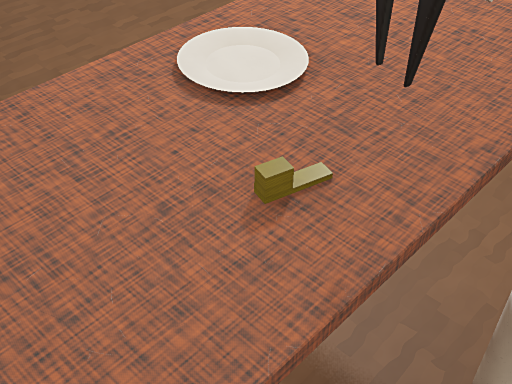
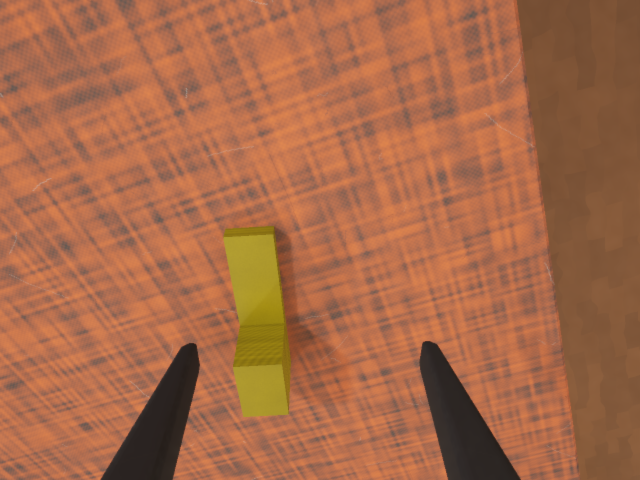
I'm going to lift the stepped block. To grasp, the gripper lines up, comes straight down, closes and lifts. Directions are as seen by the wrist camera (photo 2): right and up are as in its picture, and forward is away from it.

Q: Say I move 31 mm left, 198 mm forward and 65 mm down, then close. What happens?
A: It's held firmly, and lifts cleanly.

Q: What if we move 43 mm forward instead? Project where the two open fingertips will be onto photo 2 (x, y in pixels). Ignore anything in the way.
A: [231, 324] and [393, 323]

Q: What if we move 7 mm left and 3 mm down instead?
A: [170, 368] and [392, 365]

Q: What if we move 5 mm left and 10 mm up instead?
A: [175, 312] and [398, 311]

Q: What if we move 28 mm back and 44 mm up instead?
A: [159, 142] and [452, 142]

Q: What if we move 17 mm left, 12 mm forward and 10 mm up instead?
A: [143, 305] and [344, 304]

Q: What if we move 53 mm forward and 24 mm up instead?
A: [236, 247] and [389, 246]

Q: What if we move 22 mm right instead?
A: [292, 355] and [513, 353]
